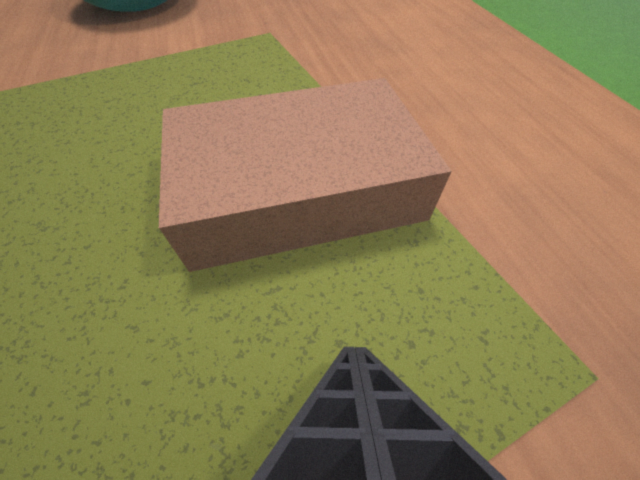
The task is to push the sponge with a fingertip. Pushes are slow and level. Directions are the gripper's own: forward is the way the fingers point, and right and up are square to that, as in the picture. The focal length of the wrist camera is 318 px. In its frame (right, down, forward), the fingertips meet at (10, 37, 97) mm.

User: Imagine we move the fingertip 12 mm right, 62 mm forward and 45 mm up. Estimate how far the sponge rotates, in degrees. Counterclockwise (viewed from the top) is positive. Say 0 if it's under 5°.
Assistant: 21

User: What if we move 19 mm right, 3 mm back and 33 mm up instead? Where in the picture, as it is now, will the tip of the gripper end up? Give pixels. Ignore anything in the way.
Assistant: (431, 269)
